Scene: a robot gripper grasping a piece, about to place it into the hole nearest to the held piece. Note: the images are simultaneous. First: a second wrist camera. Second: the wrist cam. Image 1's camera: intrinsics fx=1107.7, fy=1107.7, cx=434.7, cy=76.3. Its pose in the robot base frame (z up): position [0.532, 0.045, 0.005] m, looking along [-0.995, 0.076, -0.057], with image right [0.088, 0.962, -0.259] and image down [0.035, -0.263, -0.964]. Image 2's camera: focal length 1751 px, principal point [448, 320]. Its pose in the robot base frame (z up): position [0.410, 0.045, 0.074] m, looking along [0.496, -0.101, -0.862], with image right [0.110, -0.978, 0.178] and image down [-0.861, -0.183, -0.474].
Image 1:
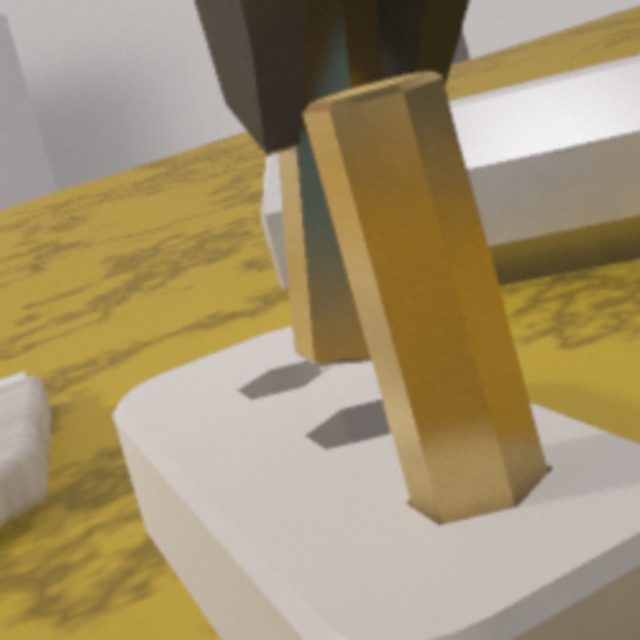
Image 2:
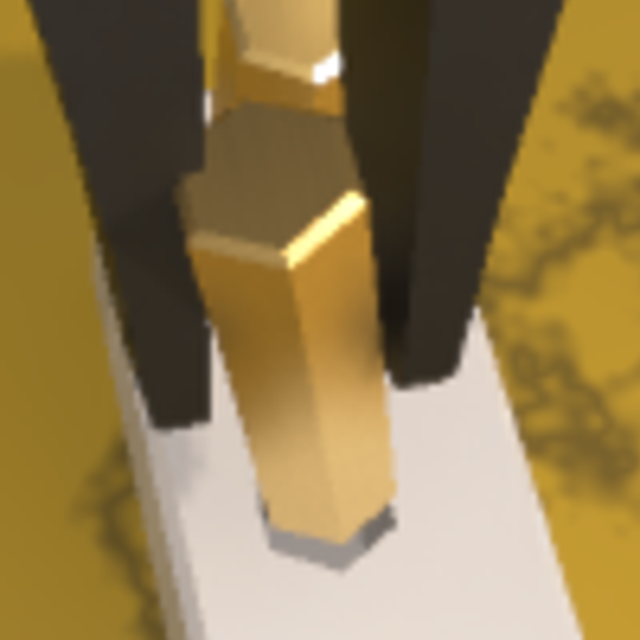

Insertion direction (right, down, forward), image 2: [-0.18, 0.47, 0.86]
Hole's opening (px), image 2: [325, 502]
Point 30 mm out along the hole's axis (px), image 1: [253, 26]

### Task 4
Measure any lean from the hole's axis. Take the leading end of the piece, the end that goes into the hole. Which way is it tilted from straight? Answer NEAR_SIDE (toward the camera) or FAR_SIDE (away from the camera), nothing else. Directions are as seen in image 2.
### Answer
FAR_SIDE

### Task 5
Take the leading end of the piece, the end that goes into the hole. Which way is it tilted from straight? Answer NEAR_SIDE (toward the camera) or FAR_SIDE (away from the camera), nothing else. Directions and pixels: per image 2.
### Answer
FAR_SIDE
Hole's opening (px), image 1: [363, 421]
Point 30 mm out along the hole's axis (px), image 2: [402, 248]
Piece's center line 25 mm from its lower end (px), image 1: [322, 17]
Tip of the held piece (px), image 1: [350, 354]
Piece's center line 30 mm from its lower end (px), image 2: [275, 227]

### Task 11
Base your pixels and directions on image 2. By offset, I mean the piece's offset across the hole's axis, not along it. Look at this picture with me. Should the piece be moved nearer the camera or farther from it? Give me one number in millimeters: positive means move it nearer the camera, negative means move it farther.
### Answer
-0.7 mm
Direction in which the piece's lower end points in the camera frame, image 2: [0.01, 0.44, 0.90]
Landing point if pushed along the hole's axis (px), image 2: [316, 512]
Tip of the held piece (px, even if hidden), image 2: [326, 480]

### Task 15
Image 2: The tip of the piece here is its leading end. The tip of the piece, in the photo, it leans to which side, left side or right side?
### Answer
right
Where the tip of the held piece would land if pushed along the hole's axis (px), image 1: [368, 416]
